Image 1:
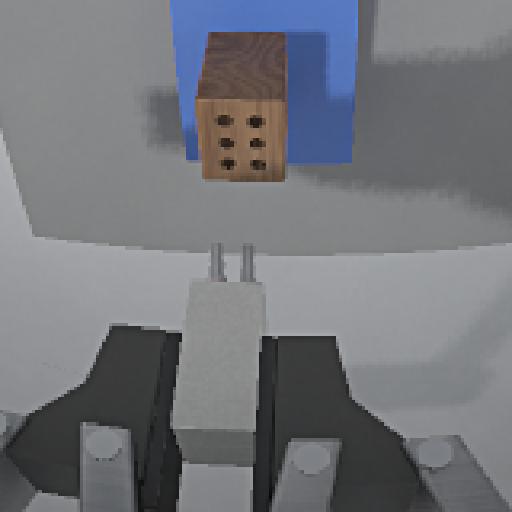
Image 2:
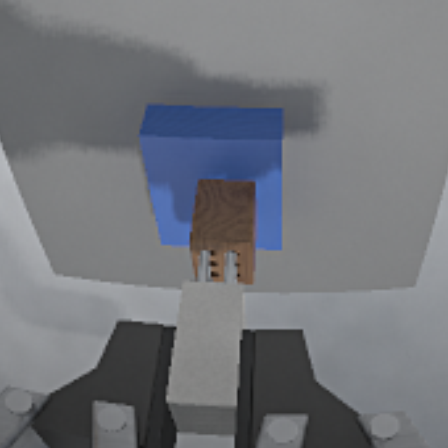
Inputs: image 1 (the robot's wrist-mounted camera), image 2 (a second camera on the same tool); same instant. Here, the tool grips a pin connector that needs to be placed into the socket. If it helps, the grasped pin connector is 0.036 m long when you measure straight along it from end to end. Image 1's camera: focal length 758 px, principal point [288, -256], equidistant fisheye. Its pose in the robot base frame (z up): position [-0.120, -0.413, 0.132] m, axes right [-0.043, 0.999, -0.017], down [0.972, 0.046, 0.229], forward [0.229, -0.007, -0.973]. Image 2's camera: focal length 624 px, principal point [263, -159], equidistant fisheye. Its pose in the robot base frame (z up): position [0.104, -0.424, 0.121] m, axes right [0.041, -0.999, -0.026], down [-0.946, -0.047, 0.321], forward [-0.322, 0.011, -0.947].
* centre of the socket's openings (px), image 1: [241, 144]
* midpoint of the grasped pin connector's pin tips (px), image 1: [234, 263]
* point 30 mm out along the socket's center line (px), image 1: [227, 285]
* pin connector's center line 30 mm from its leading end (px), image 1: [220, 417]
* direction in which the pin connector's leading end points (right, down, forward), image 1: [0.02, -0.28, 0.96]
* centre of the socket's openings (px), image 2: [222, 265]
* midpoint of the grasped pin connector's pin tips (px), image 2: [219, 267]
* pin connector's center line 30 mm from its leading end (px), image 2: [207, 394]
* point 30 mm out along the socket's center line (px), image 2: [212, 375]
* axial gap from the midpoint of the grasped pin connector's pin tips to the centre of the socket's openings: 12.1 mm
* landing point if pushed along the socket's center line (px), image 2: [223, 223]
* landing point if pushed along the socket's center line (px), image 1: [239, 213]
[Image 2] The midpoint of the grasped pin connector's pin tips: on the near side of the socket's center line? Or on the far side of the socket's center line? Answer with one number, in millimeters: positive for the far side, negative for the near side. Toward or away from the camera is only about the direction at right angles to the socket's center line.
-18.0
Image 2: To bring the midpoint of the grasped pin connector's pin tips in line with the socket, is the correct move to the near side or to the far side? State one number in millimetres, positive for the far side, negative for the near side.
+18.0
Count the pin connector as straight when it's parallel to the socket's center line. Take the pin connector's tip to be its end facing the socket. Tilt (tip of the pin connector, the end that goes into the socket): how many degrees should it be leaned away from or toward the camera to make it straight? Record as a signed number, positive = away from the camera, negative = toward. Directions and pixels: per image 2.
-3°
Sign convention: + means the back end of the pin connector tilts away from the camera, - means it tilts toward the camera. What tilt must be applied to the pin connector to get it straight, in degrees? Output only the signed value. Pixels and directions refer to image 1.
-3
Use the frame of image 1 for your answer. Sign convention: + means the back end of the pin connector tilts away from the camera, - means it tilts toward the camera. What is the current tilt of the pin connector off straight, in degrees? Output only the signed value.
+3
